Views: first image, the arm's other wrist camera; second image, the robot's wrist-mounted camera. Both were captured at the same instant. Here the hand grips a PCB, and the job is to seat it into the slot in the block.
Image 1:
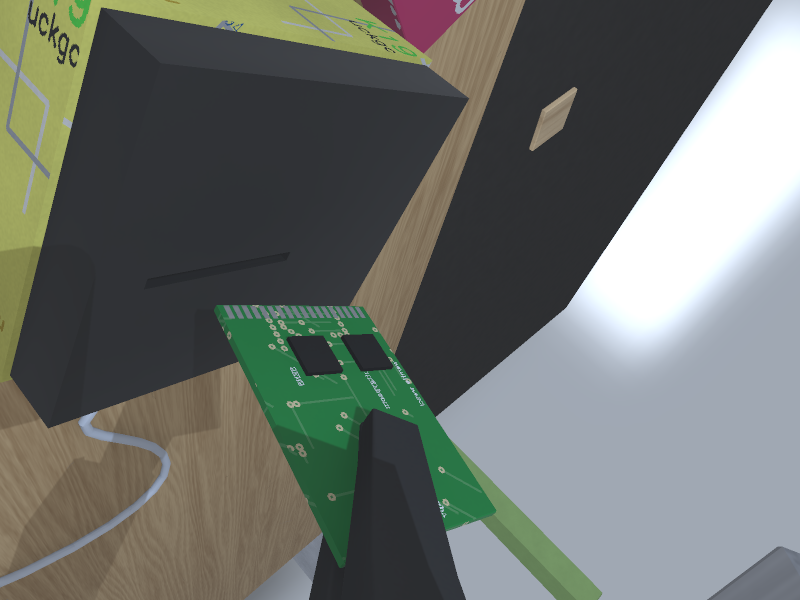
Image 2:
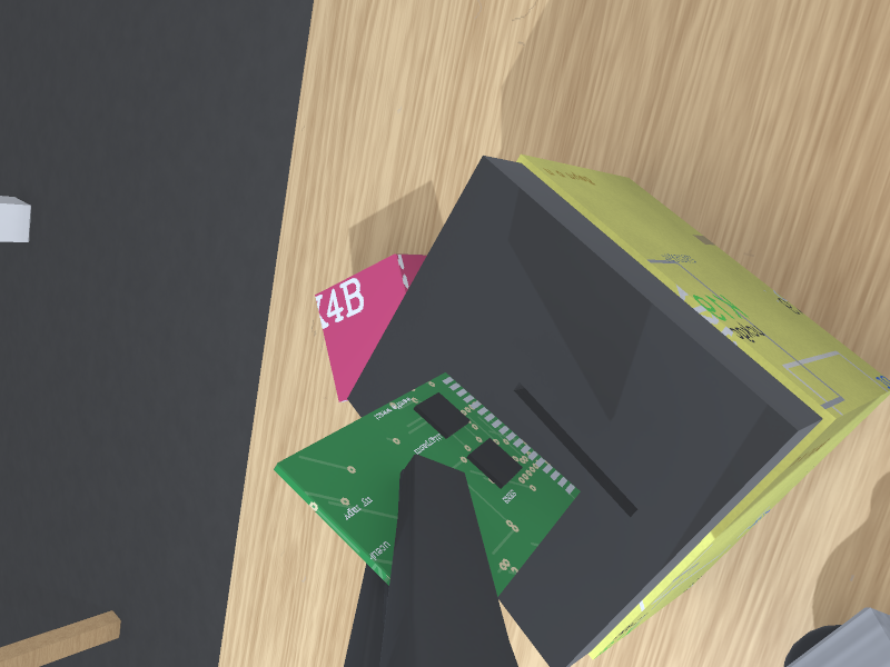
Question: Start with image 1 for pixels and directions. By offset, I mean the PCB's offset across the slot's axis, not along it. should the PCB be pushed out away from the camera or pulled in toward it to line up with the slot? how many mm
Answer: pulled in toward the camera, 5.8 mm

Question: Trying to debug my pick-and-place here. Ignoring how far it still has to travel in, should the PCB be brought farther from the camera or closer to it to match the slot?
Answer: Closer

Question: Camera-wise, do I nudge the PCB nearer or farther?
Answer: nearer

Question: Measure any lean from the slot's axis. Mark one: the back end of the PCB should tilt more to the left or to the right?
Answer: right

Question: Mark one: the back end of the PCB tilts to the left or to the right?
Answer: left

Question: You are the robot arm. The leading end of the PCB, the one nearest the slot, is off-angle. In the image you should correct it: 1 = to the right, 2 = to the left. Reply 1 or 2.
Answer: 2

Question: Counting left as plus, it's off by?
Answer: -5.0 mm

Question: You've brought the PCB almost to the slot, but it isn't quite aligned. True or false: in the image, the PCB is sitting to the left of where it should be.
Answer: False

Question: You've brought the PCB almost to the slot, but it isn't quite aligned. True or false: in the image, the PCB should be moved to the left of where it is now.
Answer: True

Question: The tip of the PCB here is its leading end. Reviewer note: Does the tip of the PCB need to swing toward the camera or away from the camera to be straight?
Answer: The tip needs to swing 11° toward the camera.

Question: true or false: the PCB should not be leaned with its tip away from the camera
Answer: true

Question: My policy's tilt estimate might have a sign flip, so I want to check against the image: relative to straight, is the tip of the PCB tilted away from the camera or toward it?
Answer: The tip is tilted away from the camera.
